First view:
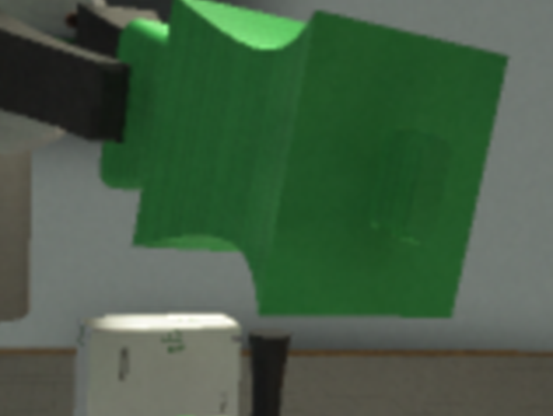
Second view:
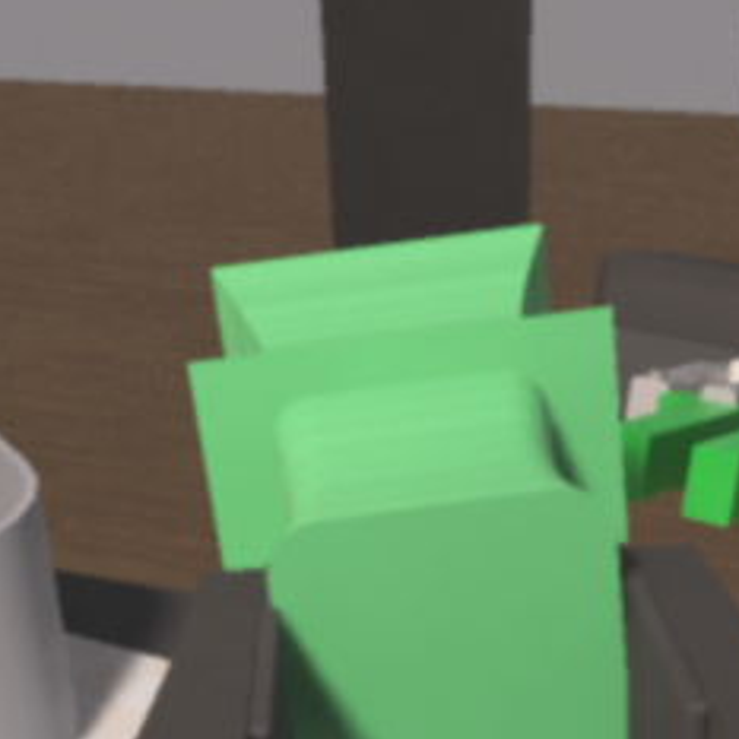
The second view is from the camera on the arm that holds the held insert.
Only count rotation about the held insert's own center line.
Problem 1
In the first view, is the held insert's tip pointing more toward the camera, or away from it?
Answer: toward

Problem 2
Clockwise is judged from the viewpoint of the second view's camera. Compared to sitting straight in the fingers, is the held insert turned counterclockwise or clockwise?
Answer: counterclockwise

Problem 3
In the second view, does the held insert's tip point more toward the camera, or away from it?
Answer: away
